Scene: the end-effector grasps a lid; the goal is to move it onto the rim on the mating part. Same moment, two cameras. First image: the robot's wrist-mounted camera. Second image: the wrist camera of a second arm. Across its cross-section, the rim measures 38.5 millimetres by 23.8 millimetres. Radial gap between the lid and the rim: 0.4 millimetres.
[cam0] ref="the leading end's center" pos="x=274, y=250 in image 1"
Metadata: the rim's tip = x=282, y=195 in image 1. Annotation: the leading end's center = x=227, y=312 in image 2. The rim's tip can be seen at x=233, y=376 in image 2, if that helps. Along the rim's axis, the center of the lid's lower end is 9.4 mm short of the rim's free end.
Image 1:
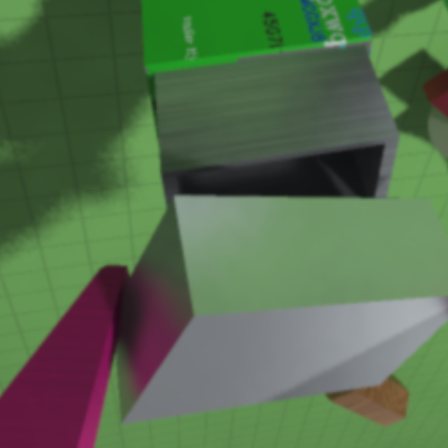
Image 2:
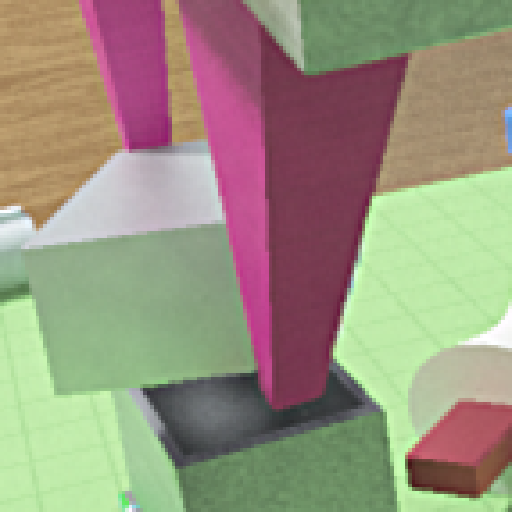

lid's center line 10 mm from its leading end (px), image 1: x=292, y=313
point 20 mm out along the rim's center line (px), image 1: x=307, y=315
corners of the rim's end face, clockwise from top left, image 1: x=160, y=173, x=400, y=136, x=383, y=213, x=174, y=250
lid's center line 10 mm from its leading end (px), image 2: x=211, y=229
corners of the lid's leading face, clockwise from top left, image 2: x=143, y=273, x=366, y=243, x=335, y=362, x=55, y=398
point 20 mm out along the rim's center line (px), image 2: x=206, y=219
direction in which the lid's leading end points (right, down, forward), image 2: [0.15, 0.95, 0.27]
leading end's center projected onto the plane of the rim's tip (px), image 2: x=240, y=386
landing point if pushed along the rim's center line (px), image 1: x=265, y=198
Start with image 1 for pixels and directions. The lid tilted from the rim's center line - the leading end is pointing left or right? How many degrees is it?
left, 5°
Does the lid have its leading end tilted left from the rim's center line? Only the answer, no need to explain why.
yes
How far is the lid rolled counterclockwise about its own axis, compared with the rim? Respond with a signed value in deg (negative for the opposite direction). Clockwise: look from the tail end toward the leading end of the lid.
-24
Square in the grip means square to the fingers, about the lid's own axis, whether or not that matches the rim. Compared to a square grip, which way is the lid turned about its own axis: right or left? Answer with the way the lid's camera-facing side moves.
right
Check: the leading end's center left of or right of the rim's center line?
left
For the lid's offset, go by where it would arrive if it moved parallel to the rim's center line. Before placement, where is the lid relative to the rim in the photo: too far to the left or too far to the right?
It's too far to the left.
